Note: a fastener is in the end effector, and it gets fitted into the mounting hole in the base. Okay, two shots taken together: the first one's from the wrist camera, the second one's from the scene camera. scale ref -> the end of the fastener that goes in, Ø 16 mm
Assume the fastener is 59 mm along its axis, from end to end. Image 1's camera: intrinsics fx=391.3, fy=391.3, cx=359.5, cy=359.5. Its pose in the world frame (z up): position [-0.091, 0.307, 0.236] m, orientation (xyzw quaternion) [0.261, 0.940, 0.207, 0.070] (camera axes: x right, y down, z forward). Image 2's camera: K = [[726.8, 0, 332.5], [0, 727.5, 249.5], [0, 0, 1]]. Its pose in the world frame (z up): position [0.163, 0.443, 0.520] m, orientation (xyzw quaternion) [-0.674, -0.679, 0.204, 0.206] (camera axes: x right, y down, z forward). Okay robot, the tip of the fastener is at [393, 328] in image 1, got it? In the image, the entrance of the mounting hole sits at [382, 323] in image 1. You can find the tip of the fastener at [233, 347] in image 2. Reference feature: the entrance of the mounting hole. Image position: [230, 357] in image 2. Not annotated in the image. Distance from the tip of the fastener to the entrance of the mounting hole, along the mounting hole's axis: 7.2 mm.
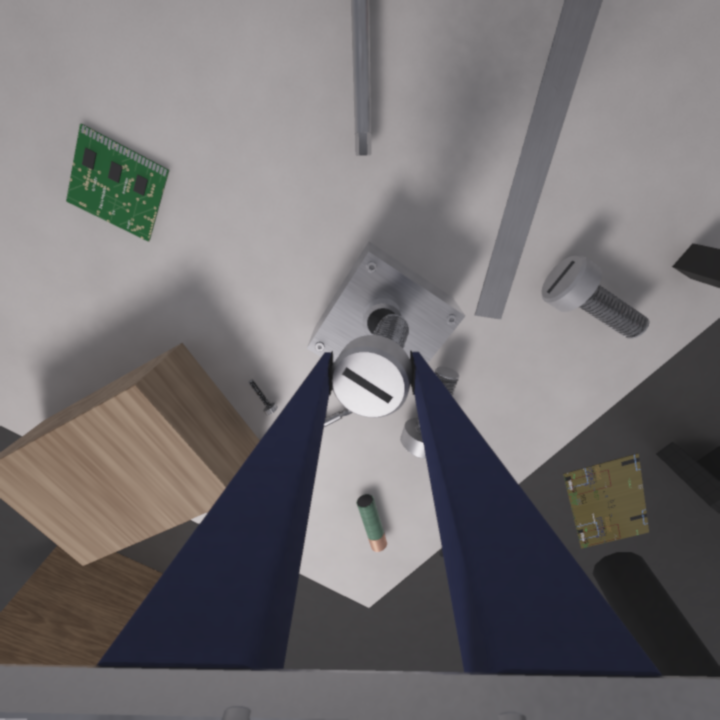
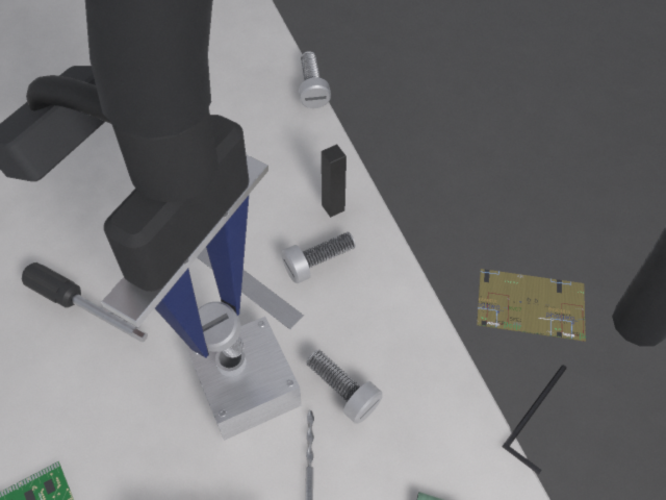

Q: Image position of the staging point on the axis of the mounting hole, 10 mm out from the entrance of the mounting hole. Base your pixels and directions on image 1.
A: [383, 330]
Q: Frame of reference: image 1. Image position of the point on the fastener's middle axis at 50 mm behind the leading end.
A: [372, 374]
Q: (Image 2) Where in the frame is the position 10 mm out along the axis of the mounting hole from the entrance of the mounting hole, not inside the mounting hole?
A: [228, 351]
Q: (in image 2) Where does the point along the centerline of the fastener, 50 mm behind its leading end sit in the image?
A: [216, 327]
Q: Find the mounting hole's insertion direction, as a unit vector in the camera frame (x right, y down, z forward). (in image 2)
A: [0.00, 0.56, 0.83]
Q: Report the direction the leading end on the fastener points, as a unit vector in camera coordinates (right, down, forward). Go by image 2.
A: [0.09, 0.38, 0.92]
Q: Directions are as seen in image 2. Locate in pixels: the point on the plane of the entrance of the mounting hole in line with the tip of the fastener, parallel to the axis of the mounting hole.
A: [234, 351]
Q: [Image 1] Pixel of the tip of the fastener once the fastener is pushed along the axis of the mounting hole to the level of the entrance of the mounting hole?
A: [393, 323]
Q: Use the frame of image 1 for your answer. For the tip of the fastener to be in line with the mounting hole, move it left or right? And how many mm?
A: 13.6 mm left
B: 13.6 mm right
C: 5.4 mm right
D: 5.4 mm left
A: D
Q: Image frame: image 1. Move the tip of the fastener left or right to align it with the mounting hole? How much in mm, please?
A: left, 5.4 mm
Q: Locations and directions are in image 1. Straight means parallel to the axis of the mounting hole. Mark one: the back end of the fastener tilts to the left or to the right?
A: left
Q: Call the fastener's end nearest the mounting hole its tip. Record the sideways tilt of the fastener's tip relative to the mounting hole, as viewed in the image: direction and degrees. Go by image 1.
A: Right, 13°
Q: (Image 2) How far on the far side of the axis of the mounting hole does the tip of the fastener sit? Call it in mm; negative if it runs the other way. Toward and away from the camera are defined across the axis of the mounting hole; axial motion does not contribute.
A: 3.5
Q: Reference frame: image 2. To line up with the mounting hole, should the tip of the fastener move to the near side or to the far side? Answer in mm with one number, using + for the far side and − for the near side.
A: -3.5
